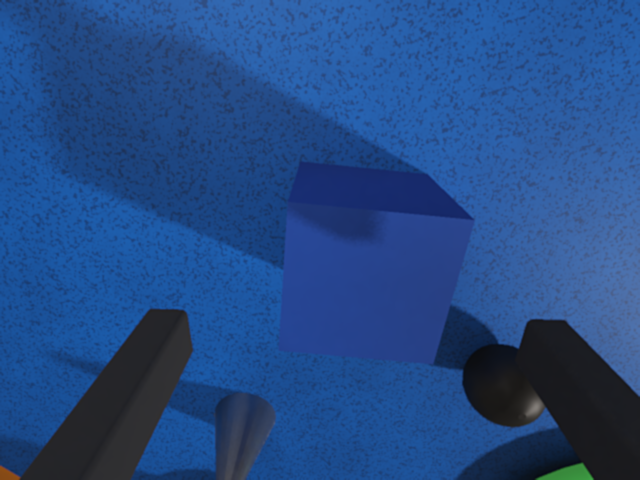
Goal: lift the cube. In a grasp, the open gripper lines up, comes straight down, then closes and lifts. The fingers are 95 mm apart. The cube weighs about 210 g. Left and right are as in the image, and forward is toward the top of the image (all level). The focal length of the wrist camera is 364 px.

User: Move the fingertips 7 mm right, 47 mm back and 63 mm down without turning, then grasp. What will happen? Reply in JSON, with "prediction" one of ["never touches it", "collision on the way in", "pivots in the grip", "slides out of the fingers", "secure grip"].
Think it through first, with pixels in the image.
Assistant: Open fingertips: [260, 325] and [450, 330]
Their height above the table: 25 mm
Way in: clear.
Between the pads: nothing. They close 3 mm to the side of it.
Answer: {"prediction": "never touches it"}
